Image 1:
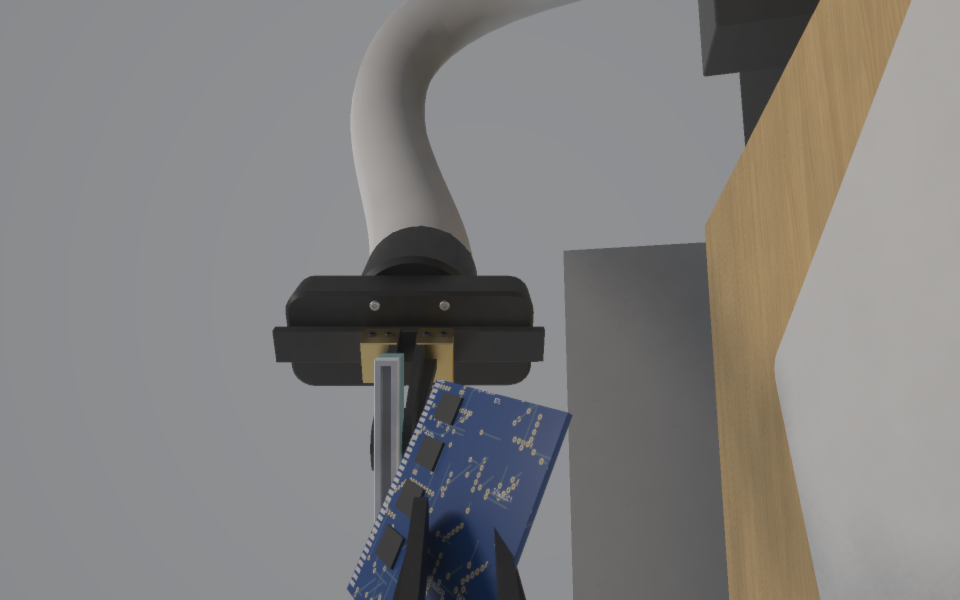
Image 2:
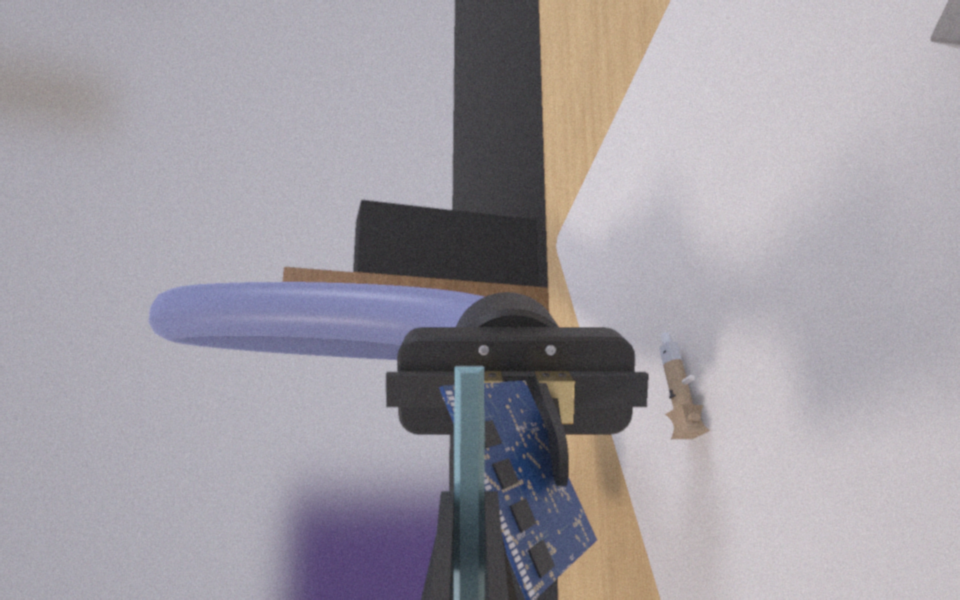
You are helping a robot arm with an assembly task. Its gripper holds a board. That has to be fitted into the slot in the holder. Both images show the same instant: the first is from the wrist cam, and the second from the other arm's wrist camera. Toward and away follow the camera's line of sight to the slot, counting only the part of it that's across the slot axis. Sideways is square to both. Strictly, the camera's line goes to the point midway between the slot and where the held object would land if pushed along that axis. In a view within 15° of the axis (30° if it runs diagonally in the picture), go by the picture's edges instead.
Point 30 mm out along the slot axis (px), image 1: [372, 504]
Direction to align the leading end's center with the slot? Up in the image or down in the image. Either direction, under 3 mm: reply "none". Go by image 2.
none
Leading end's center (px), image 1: [395, 479]
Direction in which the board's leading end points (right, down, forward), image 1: [-0.50, 0.01, 0.87]
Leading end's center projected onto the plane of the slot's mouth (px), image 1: [398, 472]
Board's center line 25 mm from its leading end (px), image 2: [515, 475]
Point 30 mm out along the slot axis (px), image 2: [469, 475]
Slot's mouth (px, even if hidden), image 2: [469, 494]
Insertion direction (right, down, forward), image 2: [0.02, -0.11, -0.99]
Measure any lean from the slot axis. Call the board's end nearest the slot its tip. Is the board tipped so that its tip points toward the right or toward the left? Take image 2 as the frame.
Its tip points toward the left.
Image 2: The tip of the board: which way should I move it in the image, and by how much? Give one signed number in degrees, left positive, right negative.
-28°
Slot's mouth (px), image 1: [385, 473]
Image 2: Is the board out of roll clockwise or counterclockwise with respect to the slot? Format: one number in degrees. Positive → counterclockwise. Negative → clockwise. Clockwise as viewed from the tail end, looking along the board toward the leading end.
-26
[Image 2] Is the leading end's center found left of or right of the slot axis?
Right
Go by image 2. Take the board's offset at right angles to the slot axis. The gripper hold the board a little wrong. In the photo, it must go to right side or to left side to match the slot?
Left side
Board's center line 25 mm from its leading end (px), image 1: [429, 503]
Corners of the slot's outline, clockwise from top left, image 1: [380, 366], [391, 366], [390, 580], [380, 580]
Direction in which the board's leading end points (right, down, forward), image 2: [-0.46, -0.10, -0.88]
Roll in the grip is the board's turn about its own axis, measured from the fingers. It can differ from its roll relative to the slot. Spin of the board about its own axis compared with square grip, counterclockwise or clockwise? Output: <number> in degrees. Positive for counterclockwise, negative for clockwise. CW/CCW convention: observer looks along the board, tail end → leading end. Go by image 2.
-26
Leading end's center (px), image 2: [482, 489]
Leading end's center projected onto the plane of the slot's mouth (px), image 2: [483, 494]
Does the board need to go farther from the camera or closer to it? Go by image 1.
Farther from the camera, by 2 mm.
